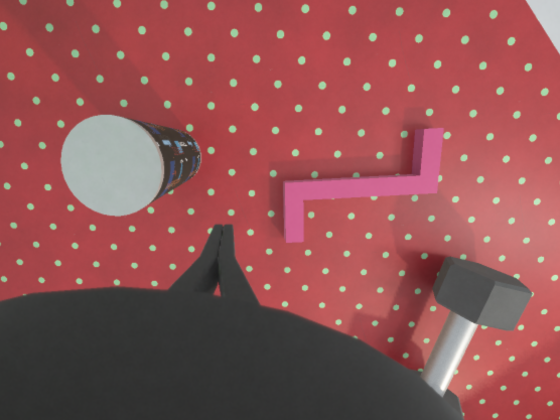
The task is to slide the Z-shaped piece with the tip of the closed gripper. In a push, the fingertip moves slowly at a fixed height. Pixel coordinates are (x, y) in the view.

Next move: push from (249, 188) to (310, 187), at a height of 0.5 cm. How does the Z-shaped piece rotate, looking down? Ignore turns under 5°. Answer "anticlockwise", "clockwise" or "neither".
neither
